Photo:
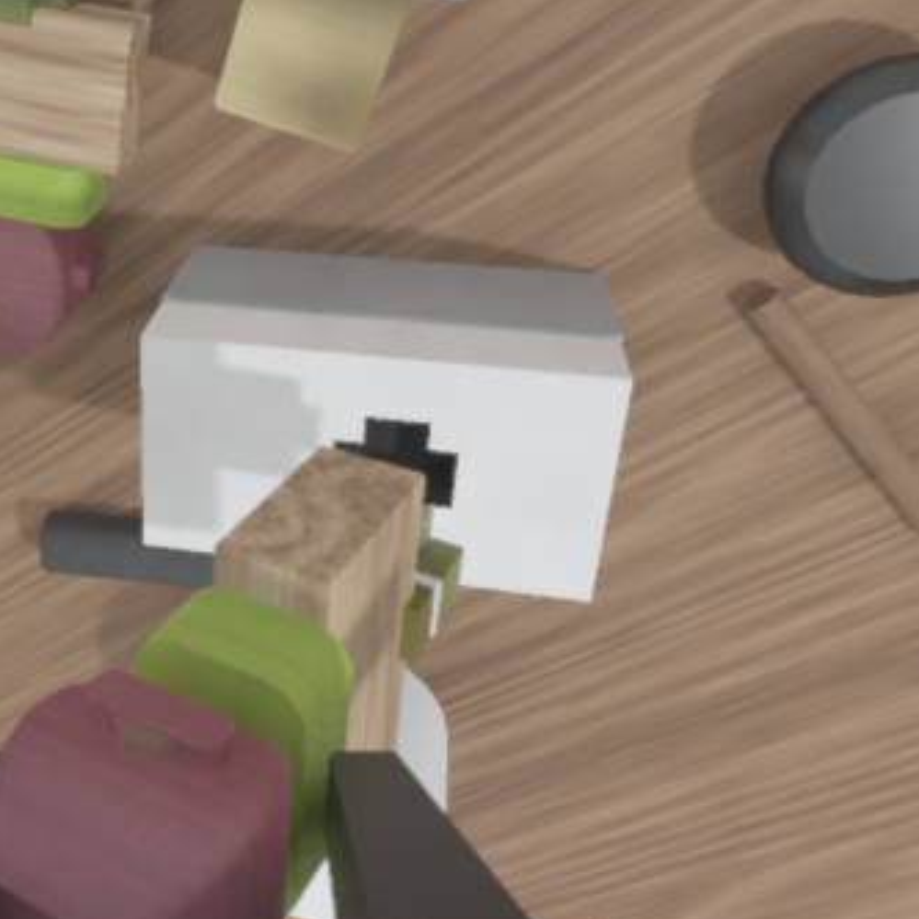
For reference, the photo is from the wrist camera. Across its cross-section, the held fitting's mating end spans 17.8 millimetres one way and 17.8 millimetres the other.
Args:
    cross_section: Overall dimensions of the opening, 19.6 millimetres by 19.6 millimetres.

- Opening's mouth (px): (392, 474)
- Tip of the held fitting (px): (402, 551)
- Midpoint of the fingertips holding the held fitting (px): (168, 783)
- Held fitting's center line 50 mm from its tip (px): (222, 774)
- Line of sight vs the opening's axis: 29°
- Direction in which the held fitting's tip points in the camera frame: [0.55, -0.38, 0.75]
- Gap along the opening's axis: 28 mm
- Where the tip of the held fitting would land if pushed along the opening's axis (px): (410, 458)
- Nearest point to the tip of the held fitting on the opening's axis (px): (382, 567)
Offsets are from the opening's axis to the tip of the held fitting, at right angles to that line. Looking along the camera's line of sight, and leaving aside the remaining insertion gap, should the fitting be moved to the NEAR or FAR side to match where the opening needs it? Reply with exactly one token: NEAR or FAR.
FAR
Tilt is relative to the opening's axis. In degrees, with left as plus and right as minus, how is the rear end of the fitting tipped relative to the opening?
+20°
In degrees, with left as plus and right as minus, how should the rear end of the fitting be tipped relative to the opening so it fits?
-20°
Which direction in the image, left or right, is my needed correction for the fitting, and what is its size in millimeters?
Left, 3 mm
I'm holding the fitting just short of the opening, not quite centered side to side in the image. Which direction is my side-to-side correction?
Leftward.
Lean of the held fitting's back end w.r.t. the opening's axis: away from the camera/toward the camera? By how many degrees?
Away, 1°
